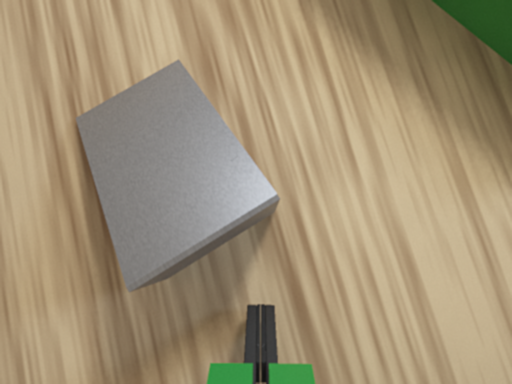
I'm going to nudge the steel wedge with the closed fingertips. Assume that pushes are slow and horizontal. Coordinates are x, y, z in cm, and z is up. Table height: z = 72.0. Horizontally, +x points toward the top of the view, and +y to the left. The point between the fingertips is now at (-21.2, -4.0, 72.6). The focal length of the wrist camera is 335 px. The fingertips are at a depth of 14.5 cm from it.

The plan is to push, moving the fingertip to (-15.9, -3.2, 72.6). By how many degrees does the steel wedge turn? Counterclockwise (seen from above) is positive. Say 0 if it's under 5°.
19

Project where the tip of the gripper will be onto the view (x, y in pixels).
(242, 191)

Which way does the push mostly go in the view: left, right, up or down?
up
